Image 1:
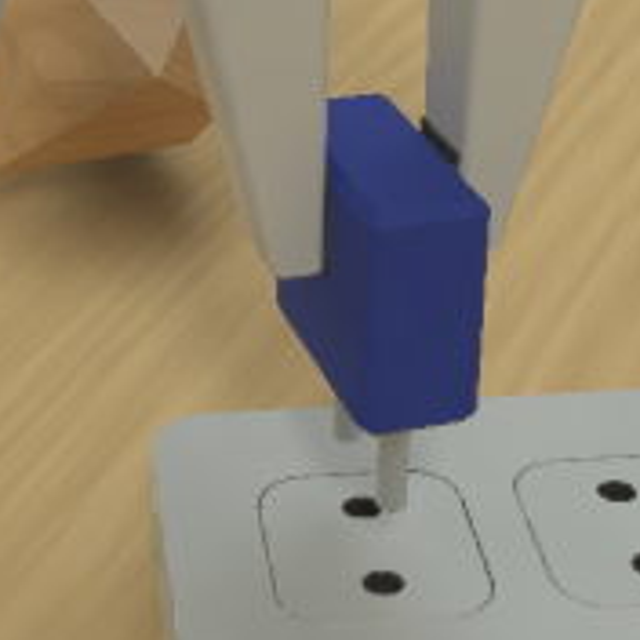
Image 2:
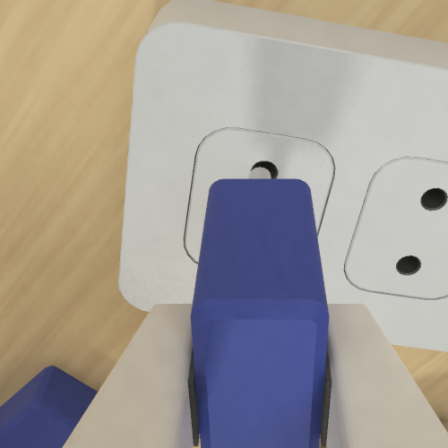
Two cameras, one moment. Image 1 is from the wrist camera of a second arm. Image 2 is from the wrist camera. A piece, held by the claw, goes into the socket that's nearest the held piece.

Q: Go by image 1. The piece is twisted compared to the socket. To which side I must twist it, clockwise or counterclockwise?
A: Clockwise
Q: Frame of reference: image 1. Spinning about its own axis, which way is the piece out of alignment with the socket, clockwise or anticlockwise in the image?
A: It's out anticlockwise.
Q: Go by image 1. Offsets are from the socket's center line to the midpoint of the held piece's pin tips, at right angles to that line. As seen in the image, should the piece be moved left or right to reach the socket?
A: Right
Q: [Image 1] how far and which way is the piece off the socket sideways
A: 0.9 mm left
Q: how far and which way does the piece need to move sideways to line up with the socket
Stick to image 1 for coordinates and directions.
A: 0.9 mm right
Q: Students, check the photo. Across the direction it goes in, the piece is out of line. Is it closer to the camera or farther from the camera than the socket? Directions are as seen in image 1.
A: Farther
